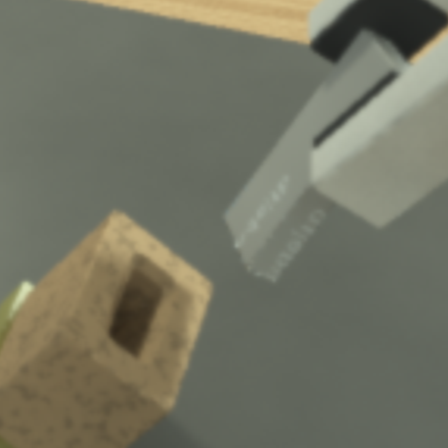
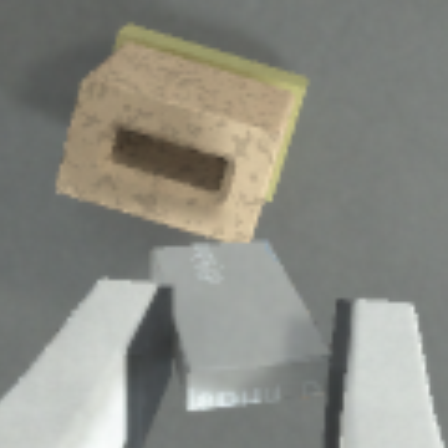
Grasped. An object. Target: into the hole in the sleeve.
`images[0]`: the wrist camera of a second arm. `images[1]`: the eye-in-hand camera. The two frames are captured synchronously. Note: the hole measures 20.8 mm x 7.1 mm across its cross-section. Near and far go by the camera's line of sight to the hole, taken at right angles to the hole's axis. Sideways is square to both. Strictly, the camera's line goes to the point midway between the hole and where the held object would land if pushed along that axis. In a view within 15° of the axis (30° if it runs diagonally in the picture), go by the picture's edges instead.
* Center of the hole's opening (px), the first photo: (142, 307)
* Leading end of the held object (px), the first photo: (247, 249)
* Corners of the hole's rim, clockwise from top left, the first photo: (140, 259), (171, 283), (144, 356), (112, 331)
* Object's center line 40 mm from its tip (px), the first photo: (393, 57)
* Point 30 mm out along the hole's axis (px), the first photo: (258, 206)
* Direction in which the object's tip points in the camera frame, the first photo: [-0.50, 0.75, 0.43]
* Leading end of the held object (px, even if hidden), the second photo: (210, 259)
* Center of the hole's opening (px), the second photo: (166, 164)
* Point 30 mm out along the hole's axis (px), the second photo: (122, 233)
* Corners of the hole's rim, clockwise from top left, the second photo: (115, 129), (227, 162), (217, 198), (106, 165)
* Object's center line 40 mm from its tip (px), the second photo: (261, 382)
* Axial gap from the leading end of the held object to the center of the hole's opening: 13.5 mm
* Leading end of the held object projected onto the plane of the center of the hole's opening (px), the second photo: (223, 227)
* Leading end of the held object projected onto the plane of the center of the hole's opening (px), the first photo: (196, 292)

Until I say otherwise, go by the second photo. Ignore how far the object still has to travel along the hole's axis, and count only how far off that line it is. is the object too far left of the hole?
no

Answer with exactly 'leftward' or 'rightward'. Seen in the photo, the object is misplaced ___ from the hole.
rightward

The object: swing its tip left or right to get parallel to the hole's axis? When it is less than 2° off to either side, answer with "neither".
Right

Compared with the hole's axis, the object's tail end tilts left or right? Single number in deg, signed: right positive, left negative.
17.4

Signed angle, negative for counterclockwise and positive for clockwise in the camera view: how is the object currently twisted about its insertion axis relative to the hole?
-12.9°

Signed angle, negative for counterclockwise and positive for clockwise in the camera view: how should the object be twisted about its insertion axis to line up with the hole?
12.9°

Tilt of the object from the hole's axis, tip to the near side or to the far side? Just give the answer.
Far side

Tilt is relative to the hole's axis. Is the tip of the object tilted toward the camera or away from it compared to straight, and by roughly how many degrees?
Away from the camera, 10.1°

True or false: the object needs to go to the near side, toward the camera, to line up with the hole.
True

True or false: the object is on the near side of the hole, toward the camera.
False

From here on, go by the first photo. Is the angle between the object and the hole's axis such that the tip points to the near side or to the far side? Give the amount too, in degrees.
Near side, 16.4°
